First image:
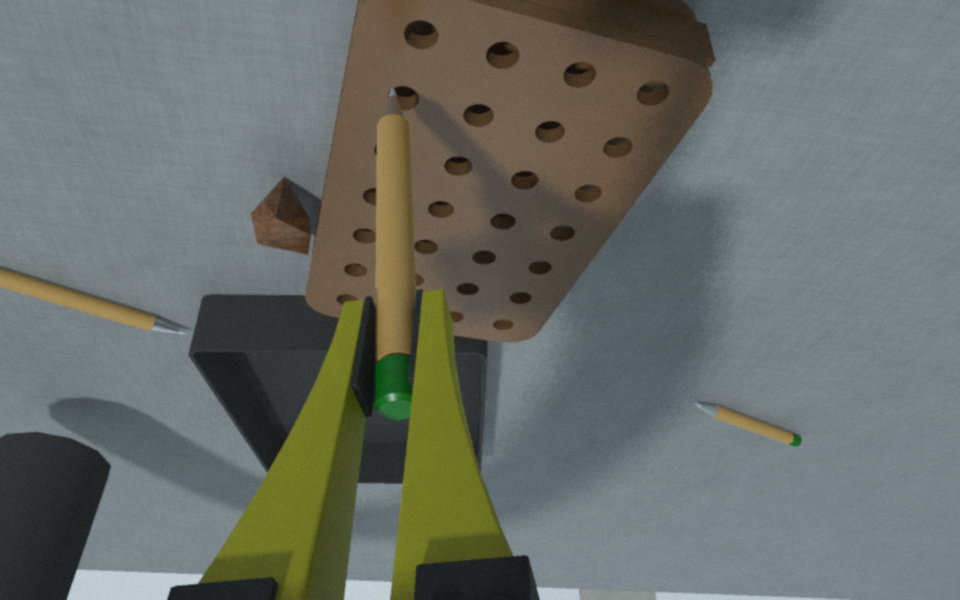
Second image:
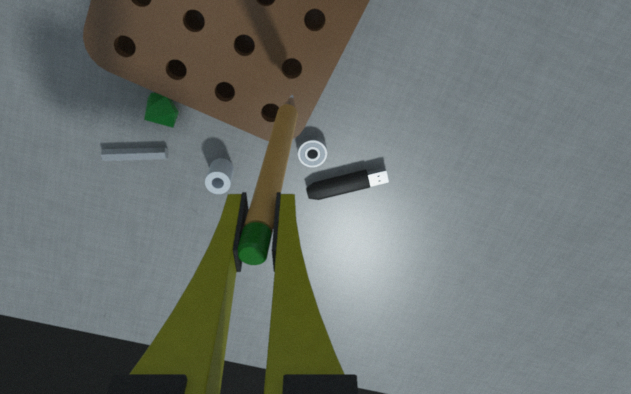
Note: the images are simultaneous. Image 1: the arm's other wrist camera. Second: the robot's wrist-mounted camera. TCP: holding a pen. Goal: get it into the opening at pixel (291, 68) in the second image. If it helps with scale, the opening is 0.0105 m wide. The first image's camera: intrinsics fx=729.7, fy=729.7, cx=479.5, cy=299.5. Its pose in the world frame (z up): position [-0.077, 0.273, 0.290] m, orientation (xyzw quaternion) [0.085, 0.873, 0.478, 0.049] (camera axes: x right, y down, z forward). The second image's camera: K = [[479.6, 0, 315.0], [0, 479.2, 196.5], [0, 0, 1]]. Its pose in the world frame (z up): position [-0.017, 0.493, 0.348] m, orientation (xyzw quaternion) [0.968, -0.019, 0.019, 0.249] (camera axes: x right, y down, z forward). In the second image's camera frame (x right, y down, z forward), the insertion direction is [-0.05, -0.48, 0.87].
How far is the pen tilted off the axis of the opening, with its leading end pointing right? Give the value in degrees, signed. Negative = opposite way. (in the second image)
6

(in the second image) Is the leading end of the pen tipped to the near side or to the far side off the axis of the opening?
near side

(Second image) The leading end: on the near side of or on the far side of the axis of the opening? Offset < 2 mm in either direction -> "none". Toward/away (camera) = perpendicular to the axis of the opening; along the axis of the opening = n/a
far side
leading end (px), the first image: [392, 89]
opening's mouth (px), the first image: [403, 98]
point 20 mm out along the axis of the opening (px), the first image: [399, 142]
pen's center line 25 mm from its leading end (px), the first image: [393, 138]
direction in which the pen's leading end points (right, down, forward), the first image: [-0.09, -0.75, 0.65]
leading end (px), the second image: [292, 95]
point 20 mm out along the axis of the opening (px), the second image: [292, 78]
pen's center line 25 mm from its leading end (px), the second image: [286, 118]
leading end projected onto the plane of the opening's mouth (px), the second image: [292, 90]
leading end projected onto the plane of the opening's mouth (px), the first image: [394, 70]
